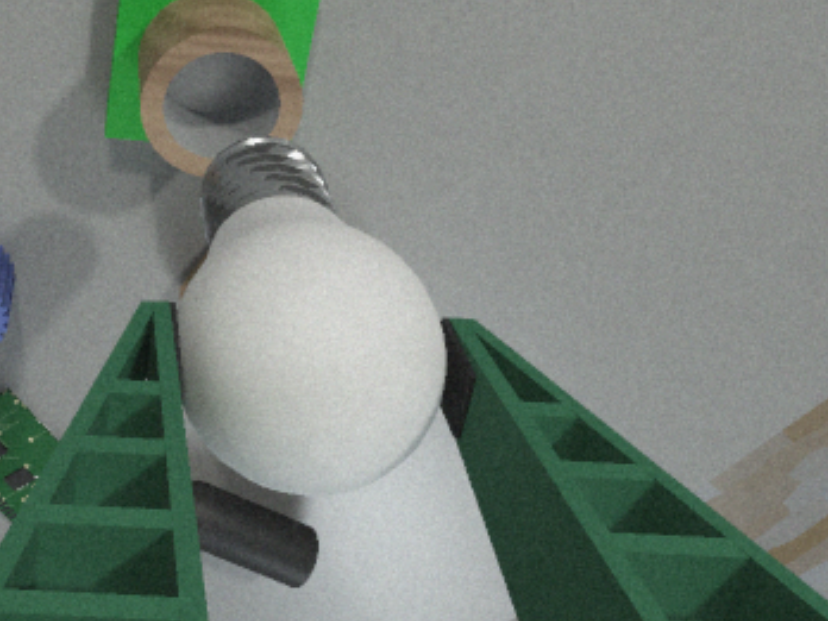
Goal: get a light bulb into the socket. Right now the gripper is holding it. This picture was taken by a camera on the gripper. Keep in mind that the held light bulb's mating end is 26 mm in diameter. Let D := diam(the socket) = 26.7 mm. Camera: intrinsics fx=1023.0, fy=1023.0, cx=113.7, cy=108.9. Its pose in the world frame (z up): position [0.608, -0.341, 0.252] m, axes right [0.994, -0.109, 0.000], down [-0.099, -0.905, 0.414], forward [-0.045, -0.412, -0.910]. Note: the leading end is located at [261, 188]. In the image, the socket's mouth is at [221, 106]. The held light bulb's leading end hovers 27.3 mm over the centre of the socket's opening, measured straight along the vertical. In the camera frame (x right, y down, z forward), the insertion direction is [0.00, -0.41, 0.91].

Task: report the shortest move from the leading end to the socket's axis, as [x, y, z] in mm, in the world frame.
[-5.1, 6.8, 0.0]
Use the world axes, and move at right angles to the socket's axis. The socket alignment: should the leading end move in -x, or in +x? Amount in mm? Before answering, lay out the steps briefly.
Move right ≈ -3.9 mm, along [0.99, 0.16, 0.00]
Move away from the camera ≈ -7.5 mm, along [0.16, -0.99, 0.00]
x: -3.9 × 0.99 + -7.5 × 0.16 = -5.1 mm
So: -x, 5.1 mm
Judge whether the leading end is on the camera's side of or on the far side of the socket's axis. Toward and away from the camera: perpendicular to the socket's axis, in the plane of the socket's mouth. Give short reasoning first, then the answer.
Leading end at [261, 188], socket at [221, 106]
Gap along the axis ≈ 27.3 mm
Pushed straight in, it lands at [245, 131]
Its miss has a component of 29.6 px away from the camera
Scale that way ≈ 3.94 px/mm
Offset = 29.6 / 3.94 = 7.5 mm
So: Far side
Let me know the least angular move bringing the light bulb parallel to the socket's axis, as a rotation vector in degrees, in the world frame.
[0, 0, 0]
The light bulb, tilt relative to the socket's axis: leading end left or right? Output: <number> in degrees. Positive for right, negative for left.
0
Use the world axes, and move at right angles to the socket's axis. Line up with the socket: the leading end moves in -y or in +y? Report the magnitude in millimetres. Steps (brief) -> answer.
Move right ≈ -3.9 mm, along [0.99, 0.16, 0.00]
Move away from the camera ≈ -7.5 mm, along [0.16, -0.99, 0.00]
y: -3.9 × 0.16 + -7.5 × -0.99 = 6.8 mm
So: +y, 6.8 mm
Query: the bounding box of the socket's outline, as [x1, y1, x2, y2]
[163, 52, 280, 158]
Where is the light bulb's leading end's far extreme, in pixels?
[272, 236]
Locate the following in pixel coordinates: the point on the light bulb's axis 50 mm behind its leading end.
[301, 339]
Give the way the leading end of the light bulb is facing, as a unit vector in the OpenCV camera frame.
[0.00, -0.41, 0.91]
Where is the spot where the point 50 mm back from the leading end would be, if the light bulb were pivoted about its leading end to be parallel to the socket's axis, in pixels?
[301, 339]
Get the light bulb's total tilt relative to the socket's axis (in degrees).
0°
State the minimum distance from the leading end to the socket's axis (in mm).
8.5 mm
